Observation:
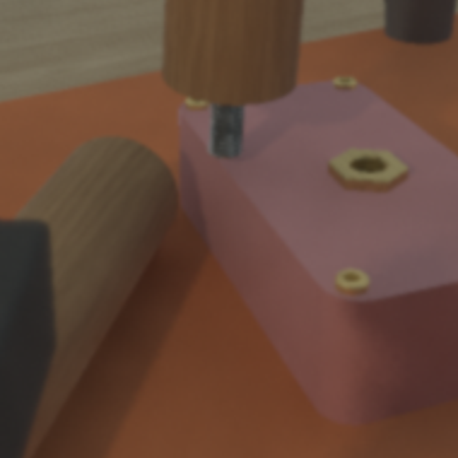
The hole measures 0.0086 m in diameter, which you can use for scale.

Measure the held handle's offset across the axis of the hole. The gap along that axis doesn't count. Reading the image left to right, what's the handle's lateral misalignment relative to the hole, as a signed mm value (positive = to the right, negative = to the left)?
-32.8 mm

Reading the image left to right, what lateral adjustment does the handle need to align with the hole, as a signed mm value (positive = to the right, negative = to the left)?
+32.8 mm

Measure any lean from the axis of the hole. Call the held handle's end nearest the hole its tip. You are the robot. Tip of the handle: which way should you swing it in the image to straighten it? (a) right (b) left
a

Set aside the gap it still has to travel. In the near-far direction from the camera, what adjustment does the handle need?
Move it nearer the camera.

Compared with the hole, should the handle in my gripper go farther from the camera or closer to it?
It should go closer to the camera.
